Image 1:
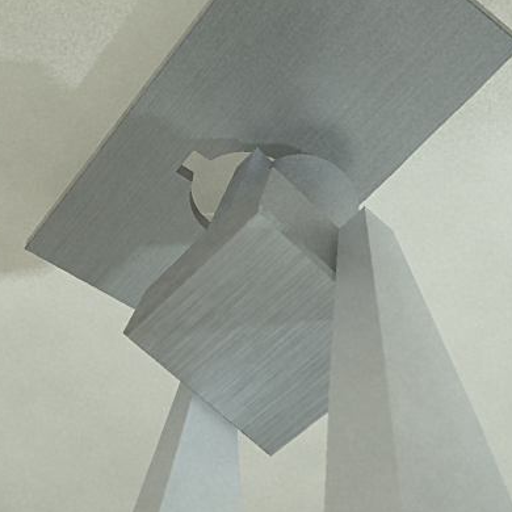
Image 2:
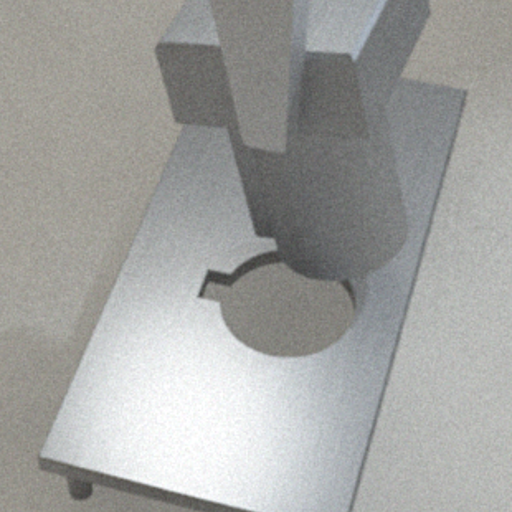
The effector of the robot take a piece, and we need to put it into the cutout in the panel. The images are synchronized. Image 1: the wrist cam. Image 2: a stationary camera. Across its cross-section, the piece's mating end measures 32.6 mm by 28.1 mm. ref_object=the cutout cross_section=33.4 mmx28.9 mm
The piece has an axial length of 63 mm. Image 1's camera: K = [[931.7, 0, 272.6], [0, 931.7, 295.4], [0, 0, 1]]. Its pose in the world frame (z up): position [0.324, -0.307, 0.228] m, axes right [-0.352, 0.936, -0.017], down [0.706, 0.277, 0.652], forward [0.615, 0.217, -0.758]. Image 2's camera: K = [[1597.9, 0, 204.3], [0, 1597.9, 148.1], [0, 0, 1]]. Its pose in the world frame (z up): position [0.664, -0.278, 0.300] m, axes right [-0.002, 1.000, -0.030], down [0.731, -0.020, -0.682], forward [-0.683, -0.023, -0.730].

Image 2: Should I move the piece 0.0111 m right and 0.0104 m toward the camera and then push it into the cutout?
Not yet. That move goes the wrong way. Tilt the piece's back end 11.2° right and 7.8° toward the camera, pivoting on its tip. Twist it 4.3° counterclockwise, as seen from its back end. Shift the piece 0.0111 m left and 0.0104 m toward the camera. Then guide it straight in.
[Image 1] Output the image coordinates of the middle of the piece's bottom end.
[301, 208]
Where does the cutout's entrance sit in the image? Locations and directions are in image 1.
[245, 199]
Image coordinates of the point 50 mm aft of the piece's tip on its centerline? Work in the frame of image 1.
[274, 308]
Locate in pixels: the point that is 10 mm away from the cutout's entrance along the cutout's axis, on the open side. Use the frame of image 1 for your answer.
[243, 222]
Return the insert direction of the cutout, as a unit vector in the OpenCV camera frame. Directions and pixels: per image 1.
[0.02, -0.65, 0.76]
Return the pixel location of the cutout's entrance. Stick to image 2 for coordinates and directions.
[287, 302]
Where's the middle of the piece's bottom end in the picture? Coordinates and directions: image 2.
[342, 234]
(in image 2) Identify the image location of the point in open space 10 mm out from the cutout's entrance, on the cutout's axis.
[287, 272]
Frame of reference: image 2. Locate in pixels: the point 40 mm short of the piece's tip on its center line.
[309, 84]
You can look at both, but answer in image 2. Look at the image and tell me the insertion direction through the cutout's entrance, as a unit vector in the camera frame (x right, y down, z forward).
[0.03, 0.68, 0.73]
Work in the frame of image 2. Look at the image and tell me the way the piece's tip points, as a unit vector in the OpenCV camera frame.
[0.21, 0.77, 0.61]
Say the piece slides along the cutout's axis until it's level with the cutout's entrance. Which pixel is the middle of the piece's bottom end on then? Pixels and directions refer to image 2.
[340, 265]
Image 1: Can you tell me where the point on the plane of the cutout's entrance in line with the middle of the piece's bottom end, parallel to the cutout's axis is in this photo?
[301, 184]
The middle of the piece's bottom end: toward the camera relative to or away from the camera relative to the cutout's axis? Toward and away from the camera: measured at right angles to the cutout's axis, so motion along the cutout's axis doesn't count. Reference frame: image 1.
Toward
